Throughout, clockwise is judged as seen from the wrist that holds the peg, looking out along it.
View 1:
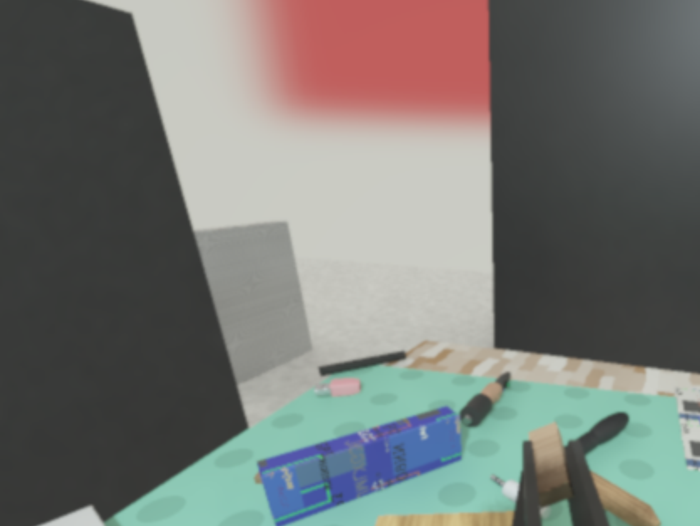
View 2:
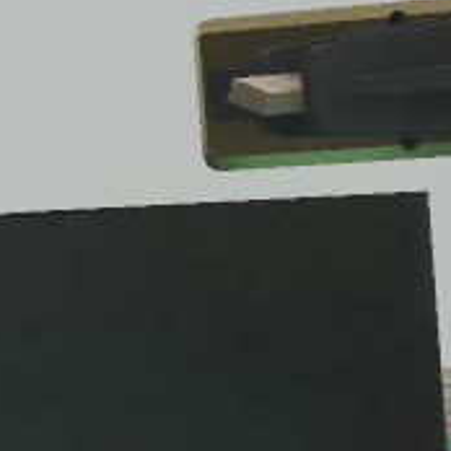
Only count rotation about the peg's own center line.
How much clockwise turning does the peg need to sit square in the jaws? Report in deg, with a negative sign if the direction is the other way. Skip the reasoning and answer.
24
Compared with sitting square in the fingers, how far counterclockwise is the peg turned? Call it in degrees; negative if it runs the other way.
24
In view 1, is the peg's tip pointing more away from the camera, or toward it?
away
